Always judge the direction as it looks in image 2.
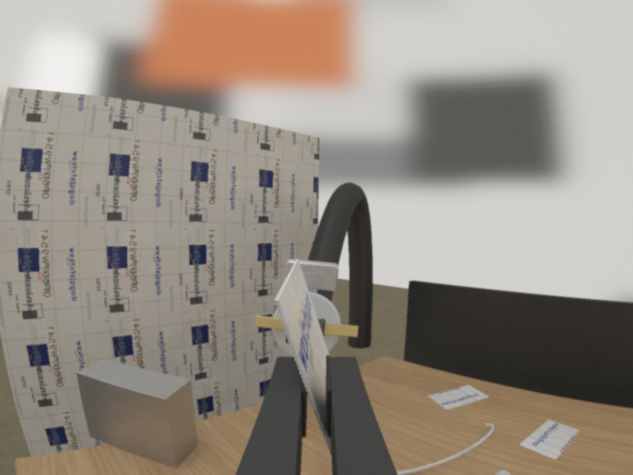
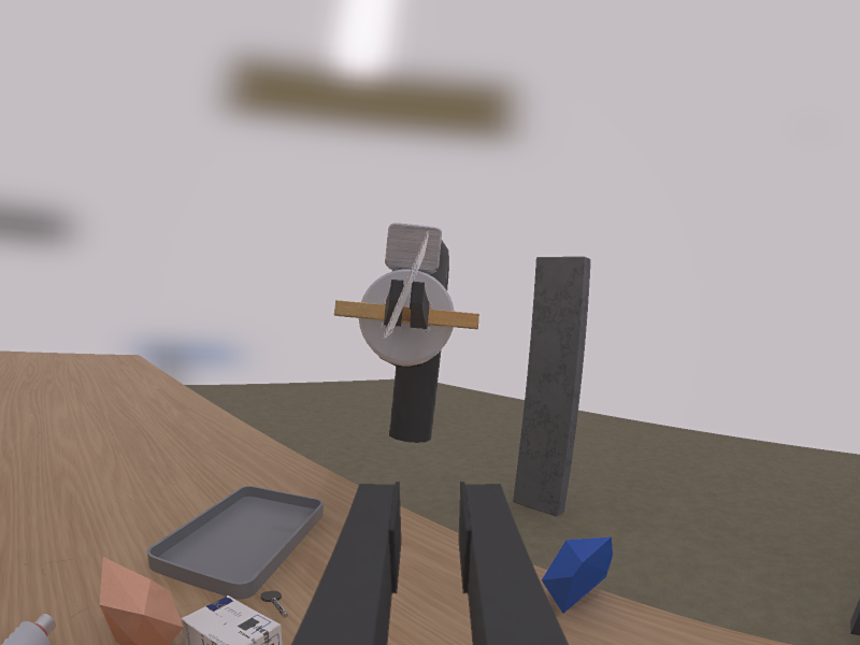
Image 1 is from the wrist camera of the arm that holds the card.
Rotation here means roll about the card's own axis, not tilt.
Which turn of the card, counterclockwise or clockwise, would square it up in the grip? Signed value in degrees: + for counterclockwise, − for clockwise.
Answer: 17.2
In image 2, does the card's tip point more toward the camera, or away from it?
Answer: toward
